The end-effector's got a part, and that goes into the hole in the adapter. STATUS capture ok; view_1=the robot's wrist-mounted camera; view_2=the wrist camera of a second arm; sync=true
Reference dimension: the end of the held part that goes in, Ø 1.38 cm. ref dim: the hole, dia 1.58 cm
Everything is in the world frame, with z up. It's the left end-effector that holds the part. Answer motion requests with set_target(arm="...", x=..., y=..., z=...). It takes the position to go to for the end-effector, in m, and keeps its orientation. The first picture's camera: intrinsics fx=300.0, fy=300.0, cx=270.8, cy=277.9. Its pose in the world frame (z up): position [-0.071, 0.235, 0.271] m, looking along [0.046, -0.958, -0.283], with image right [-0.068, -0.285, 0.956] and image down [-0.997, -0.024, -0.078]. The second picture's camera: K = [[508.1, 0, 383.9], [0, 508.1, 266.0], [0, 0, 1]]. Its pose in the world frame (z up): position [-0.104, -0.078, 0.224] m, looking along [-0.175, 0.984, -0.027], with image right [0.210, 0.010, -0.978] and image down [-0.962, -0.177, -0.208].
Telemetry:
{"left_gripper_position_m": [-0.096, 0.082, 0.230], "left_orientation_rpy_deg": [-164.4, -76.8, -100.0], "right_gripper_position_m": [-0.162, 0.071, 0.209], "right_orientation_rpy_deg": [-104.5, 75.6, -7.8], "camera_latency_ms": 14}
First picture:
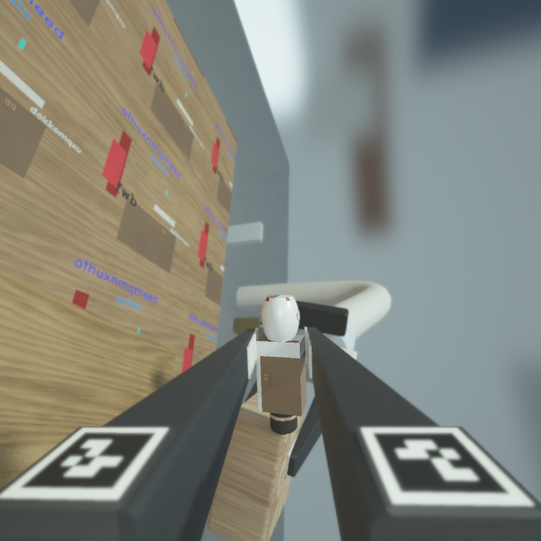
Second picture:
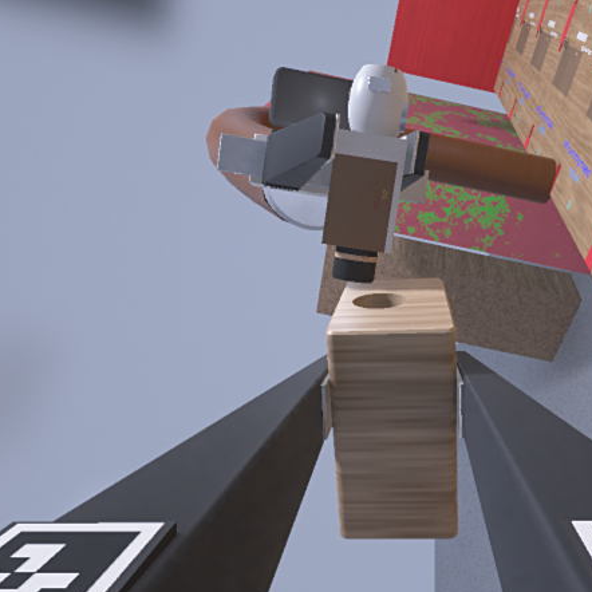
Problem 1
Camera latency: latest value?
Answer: 14 ms

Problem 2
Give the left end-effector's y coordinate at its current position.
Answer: 0.082 m
